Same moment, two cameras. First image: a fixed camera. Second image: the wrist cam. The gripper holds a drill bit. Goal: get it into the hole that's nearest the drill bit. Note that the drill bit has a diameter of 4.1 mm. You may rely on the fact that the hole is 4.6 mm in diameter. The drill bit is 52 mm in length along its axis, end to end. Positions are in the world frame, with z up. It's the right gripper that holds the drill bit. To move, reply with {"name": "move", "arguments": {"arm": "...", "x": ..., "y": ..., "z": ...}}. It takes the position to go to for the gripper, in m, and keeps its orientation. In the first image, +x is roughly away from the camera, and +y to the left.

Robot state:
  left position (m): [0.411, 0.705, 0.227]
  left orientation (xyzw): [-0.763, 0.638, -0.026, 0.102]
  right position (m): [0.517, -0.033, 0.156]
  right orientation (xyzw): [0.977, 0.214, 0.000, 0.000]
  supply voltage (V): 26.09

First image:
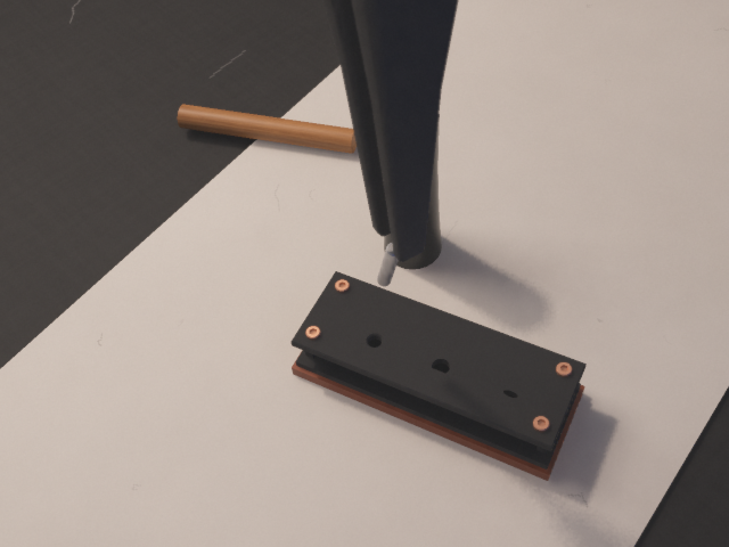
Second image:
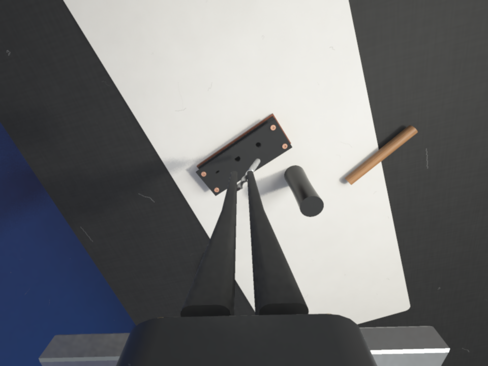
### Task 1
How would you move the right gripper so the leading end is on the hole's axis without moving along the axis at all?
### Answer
{"name": "move", "arguments": {"arm": "right", "x": 0.518, "y": -0.029, "z": 0.156}}
